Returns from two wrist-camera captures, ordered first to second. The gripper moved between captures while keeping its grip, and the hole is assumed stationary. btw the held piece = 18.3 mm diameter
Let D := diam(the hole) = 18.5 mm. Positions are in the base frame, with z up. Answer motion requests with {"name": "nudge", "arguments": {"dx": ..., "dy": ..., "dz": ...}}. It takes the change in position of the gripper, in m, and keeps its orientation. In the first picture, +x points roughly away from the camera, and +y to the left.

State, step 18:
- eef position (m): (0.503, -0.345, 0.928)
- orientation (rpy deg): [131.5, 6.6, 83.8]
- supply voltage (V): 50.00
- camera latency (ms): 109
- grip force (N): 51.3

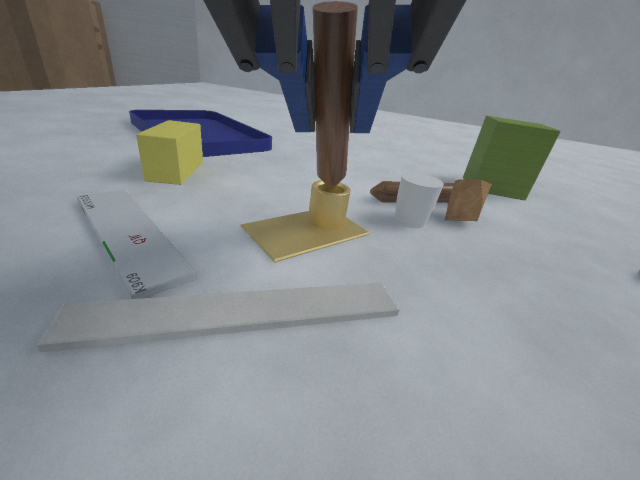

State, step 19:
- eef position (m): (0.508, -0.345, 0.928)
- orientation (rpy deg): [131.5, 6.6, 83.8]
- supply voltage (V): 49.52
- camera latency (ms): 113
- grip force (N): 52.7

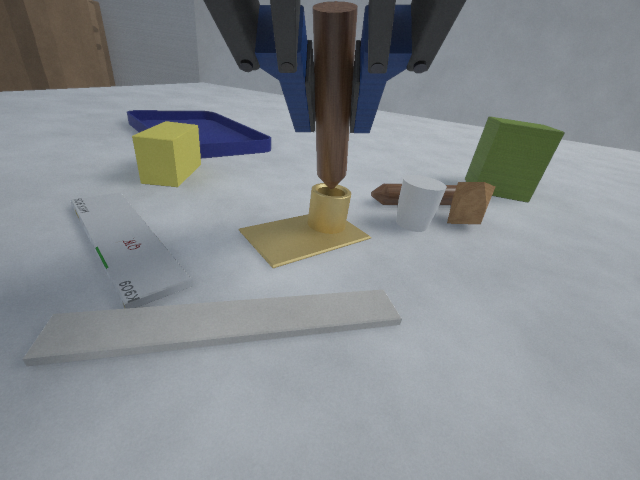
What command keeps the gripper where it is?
{"name": "nudge", "arguments": {"dx": 0.000, "dy": 0.000, "dz": 0.000}}

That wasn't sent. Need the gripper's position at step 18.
(0.503, -0.345, 0.928)

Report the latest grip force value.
52.7 N
